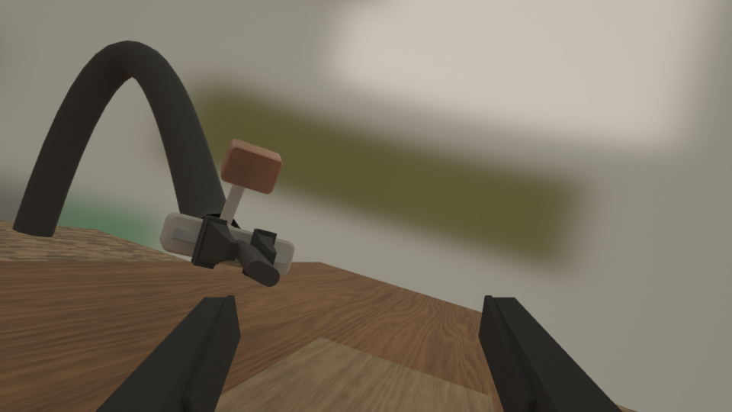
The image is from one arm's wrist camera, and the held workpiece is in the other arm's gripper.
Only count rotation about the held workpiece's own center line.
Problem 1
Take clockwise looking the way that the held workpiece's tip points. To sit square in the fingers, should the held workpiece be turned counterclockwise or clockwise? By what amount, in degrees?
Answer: 15° clockwise
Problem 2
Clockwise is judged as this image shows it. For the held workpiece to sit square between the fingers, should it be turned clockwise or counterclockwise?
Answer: counterclockwise
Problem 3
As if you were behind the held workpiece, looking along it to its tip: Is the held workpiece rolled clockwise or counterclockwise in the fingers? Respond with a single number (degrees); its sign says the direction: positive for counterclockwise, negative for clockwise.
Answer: 15
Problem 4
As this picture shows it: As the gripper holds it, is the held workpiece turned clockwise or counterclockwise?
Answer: clockwise
